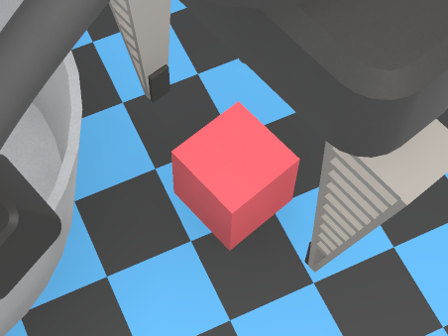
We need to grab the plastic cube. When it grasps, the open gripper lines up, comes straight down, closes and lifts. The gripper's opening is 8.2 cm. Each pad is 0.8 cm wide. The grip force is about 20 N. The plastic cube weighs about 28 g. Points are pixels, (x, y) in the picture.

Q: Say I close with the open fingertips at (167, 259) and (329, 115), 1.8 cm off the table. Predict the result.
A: It's held firmly, and lifts cleanly.
